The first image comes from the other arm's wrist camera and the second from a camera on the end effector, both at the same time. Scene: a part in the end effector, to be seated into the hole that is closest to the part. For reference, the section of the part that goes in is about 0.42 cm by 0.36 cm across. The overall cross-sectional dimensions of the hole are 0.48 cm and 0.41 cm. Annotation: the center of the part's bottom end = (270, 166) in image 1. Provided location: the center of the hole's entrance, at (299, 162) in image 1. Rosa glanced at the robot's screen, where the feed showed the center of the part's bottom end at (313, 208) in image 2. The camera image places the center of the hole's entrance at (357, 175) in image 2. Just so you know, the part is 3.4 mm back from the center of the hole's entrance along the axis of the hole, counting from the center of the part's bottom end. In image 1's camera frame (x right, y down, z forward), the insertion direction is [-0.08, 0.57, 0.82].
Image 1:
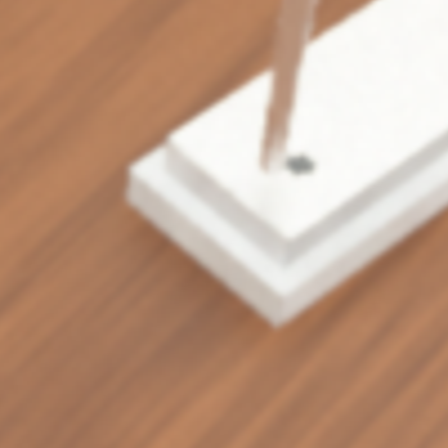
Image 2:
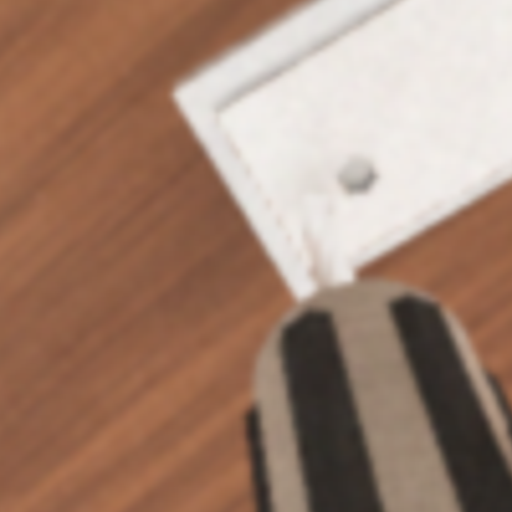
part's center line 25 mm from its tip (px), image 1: (293, 34)
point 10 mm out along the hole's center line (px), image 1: (308, 112)
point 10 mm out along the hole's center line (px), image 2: (364, 195)
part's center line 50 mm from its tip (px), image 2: (349, 335)
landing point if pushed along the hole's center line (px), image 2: (311, 201)
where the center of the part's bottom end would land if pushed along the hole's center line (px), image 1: (268, 183)
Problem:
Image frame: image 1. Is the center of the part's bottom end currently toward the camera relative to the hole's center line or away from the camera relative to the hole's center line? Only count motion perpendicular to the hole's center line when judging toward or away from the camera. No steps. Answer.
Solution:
toward
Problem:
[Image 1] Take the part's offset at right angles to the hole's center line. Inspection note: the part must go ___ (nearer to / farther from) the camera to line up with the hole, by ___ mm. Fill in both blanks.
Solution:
Farther from, 4.8 mm
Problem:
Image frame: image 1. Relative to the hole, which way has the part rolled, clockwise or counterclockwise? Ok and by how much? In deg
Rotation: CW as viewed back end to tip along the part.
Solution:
Can't tell exactly from this view: somewhere between 21 degrees clockwise and 14 degrees counterclockwise. I'd look again from closer, or from another side.
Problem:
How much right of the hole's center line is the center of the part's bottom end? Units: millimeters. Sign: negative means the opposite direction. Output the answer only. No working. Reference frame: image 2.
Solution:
-5.2
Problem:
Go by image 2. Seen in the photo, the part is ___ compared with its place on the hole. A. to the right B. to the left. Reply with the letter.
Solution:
B
